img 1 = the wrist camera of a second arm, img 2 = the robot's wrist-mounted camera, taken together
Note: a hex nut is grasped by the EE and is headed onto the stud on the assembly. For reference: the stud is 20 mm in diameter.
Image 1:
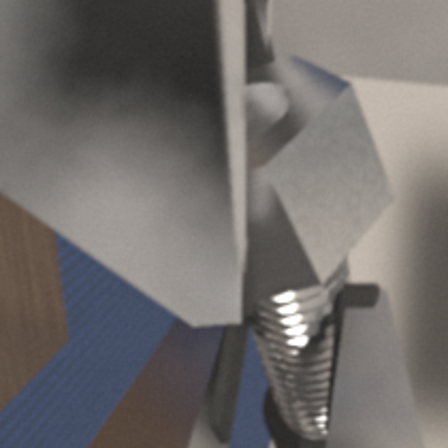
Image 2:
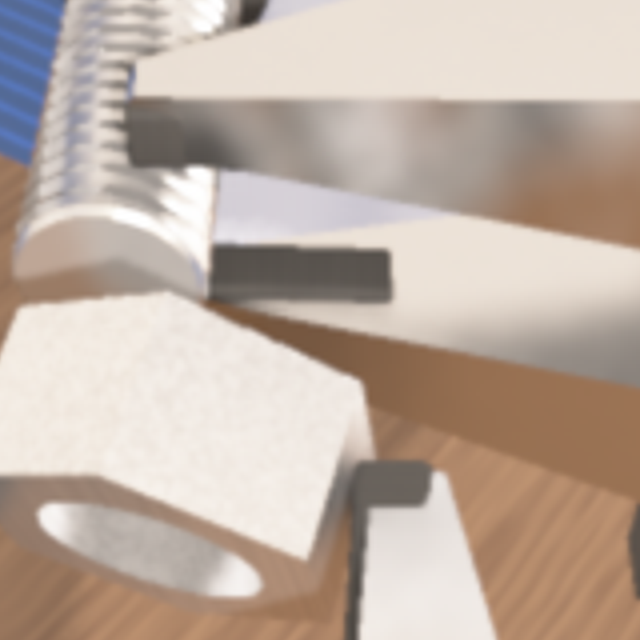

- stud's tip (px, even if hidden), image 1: (284, 241)
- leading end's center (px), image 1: (270, 233)
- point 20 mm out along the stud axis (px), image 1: (262, 148)
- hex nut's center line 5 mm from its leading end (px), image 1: (254, 203)
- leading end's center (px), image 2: (208, 388)
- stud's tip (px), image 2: (108, 283)
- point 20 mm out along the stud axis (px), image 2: (82, 437)
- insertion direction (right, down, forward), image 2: [-0.01, -0.82, 0.57]
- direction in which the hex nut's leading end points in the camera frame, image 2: [0.26, -0.92, 0.31]
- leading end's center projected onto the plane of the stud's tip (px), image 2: (220, 277)
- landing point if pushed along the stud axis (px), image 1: (286, 297)
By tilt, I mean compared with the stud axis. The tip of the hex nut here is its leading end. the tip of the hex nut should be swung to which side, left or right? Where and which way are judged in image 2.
left
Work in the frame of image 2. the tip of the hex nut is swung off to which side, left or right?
right
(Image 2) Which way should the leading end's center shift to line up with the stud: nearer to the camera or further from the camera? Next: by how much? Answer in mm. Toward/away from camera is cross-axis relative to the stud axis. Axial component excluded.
further, 3.5 mm
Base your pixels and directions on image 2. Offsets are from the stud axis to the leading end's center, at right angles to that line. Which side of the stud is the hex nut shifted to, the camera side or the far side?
The camera side, 3.5 mm.
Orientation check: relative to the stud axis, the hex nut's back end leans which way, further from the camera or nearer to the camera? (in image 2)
further
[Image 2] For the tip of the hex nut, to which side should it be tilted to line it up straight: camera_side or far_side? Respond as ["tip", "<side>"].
["tip", "far_side"]
